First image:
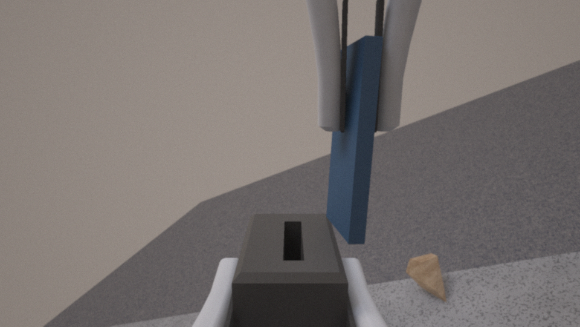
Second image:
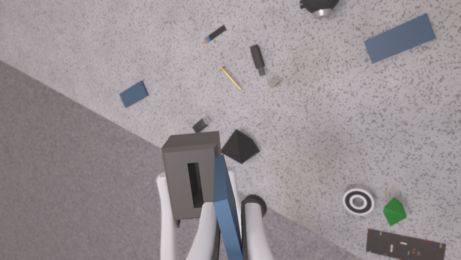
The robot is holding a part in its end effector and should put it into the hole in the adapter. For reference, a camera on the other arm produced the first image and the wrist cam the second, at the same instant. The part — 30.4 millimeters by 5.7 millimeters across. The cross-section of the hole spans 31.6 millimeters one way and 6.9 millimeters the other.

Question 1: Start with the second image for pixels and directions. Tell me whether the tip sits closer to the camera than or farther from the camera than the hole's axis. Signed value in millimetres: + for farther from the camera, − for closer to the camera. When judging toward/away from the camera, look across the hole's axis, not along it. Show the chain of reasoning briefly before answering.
The second image: tip at [225, 178], hole at [195, 185]
The first image: tip at [343, 229], hole at [293, 238]
Let g be the gap along the axis, d the offset away from the second image's camera, and s the offset to the right in the second image
s ≈ 17.4 mm
In the second image it looks -8.7 mm out along the axis: 0.46 g + 0.88 d - 0.09 s = -8.7
In the first image it looks 3.5 mm out along the axis: 0.9 g - 0.43 d - 0.11 s = 3.5
Solving: g = 1.7 mm, d = -9.0 mm
So: -9.0

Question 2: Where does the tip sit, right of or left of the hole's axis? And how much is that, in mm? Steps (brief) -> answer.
Tip at [225, 178], hole at [195, 185]
Gap along the axis ≈ 1.7 mm
Pushed straight in, it lands at [225, 176]
Its miss has a component of 27.5 px right
Scale that way ≈ 1.58 px/mm
Offset = 27.5 / 1.58 = 17.4 mm
So: 17.4 mm right

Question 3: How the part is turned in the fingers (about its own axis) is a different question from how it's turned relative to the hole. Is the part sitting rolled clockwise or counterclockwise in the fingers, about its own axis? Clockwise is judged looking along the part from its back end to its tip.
counterclockwise

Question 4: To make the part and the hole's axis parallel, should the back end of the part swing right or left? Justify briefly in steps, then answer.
Tip at [225, 178]
50 mm back along its center line: [228, 215]
If it were straight, that would be at [223, 226]
The difference has a component of 3.0 px right
At about 2.22 px/mm, that's 3.0 / 2.22 = 1.4 mm
Its back end leans asin(1.4 / 50) = 2° that way, so its tip points left
So: left

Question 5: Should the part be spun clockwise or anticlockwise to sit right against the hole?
clockwise

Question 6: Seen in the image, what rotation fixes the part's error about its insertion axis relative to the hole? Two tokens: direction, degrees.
clockwise 8

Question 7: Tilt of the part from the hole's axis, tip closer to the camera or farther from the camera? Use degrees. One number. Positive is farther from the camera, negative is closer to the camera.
6

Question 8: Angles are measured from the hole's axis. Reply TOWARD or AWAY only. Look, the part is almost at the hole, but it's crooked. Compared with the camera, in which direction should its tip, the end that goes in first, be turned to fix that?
TOWARD
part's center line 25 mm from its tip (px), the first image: [348, 164]
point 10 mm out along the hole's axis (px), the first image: [293, 213]
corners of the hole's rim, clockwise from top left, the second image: [187, 163], [198, 162], [204, 207], [193, 208]
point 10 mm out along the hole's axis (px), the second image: [194, 193]
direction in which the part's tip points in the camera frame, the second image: [-0.05, -0.16, 0.99]
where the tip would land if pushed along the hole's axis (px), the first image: [343, 233]

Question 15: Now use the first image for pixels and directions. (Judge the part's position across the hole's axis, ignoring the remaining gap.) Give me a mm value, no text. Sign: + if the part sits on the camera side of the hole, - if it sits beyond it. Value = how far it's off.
-6.0

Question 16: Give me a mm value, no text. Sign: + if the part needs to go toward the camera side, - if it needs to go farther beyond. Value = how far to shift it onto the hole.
6.0
